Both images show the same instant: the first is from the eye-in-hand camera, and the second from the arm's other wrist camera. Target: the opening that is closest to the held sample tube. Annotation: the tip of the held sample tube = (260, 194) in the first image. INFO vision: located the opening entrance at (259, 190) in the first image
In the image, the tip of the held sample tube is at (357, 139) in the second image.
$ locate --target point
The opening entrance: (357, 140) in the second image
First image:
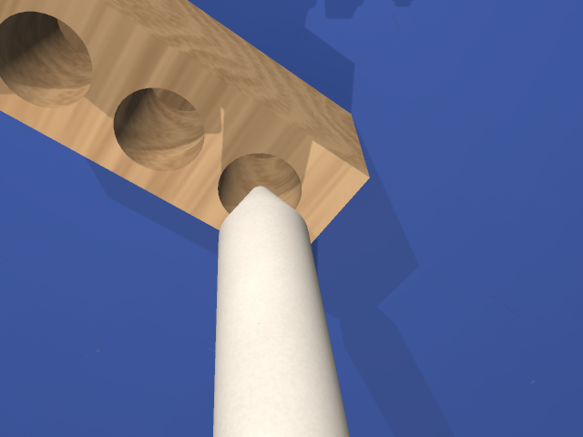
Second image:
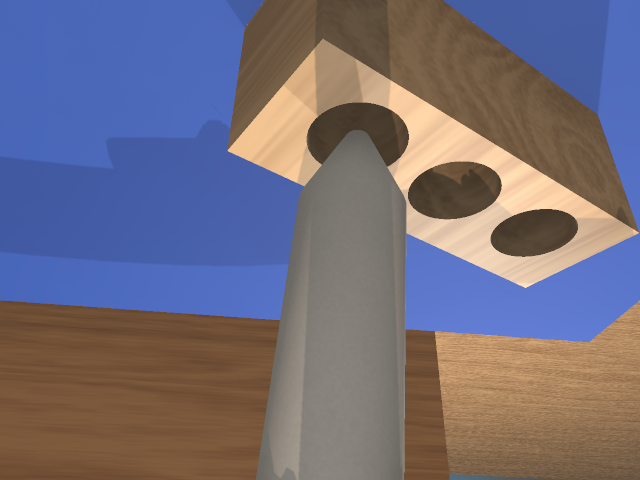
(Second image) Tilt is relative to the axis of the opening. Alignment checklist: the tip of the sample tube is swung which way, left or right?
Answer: right
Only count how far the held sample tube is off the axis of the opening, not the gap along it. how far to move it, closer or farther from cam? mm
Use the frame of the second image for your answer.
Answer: farther, 1.0 mm
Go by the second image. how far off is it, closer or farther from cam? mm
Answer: closer, 1.0 mm
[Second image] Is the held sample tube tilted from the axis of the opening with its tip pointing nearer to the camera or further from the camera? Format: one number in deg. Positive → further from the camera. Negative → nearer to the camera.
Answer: 2.6
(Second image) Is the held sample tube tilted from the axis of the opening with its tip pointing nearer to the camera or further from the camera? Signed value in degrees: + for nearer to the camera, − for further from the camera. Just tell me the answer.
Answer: -2.6
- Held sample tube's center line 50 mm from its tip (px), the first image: (270, 318)
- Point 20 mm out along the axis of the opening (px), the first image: (257, 229)
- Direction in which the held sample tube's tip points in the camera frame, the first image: [-0.09, -0.57, 0.81]
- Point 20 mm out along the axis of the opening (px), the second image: (359, 206)
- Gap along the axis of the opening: 0.4 mm
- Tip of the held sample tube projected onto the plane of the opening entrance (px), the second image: (357, 137)
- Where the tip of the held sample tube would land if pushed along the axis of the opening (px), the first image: (260, 194)
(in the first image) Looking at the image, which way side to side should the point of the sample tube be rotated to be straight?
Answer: Right
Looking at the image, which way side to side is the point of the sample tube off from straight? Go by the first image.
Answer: Left
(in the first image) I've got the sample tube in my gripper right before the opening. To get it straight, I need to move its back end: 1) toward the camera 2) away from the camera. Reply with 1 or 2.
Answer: 1
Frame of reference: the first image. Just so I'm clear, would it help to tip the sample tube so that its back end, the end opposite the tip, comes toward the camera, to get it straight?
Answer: Yes
